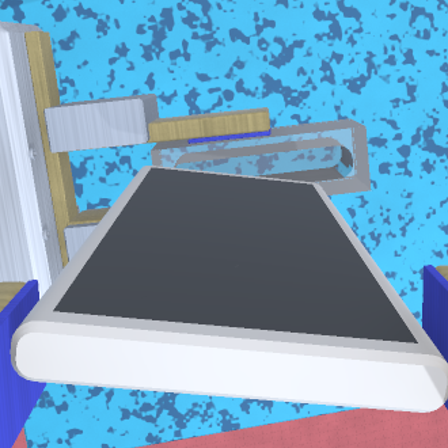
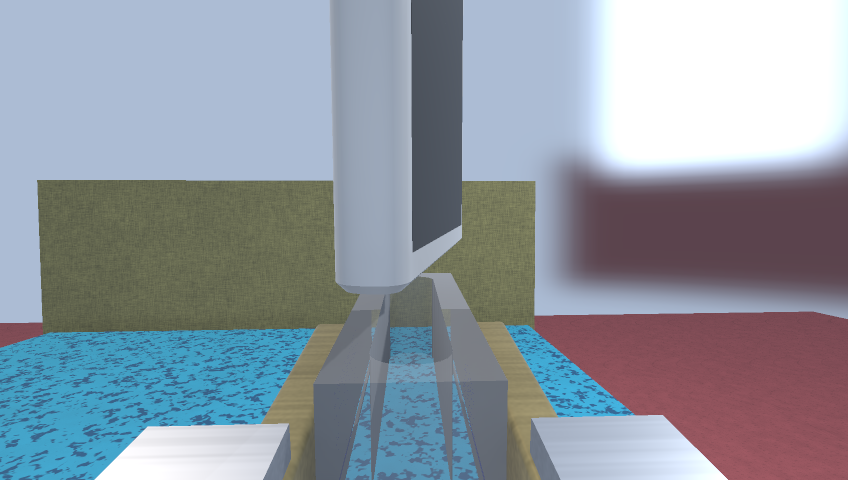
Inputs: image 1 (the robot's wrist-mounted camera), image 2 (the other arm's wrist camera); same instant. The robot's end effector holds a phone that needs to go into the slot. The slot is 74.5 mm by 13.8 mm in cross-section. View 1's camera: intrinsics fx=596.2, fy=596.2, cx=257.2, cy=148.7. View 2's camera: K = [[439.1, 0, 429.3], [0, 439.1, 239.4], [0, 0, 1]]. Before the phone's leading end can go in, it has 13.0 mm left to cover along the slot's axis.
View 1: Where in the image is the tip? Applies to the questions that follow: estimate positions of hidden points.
(231, 186)

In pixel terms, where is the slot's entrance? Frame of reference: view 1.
(262, 171)

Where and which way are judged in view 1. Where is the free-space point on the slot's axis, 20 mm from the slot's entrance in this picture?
(265, 181)

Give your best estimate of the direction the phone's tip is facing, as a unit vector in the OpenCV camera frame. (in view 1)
[-0.05, -0.15, 0.99]

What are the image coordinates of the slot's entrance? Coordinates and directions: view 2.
(411, 304)

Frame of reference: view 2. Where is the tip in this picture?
(420, 258)

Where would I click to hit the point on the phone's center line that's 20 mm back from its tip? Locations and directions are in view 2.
(420, 159)

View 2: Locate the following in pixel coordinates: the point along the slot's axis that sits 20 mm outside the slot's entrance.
(410, 220)

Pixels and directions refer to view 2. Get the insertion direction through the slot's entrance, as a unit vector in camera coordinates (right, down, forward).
[0.00, 1.00, 0.10]

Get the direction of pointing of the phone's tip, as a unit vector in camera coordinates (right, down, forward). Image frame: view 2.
[0.00, 1.00, 0.10]

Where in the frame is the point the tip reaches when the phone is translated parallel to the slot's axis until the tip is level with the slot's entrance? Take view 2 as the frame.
(420, 320)

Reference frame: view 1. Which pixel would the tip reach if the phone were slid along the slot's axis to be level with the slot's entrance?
(230, 179)

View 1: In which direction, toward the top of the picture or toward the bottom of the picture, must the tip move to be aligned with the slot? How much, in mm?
3 mm up

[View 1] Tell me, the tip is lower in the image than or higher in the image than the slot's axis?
Lower

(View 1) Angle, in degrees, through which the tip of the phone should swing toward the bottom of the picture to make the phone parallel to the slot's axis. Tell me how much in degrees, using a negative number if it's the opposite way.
0

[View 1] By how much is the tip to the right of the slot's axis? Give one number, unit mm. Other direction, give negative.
-13

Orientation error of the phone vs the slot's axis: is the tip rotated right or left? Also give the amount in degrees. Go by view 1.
0°

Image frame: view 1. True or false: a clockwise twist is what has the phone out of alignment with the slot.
True

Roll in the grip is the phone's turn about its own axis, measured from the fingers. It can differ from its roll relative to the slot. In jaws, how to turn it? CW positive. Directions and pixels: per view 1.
-8°

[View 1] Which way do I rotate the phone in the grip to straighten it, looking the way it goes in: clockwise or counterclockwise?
counterclockwise

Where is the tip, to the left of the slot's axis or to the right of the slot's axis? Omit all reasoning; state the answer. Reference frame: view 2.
Right

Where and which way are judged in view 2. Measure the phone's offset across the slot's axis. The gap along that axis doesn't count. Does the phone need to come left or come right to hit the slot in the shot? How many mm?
Left, 2 mm
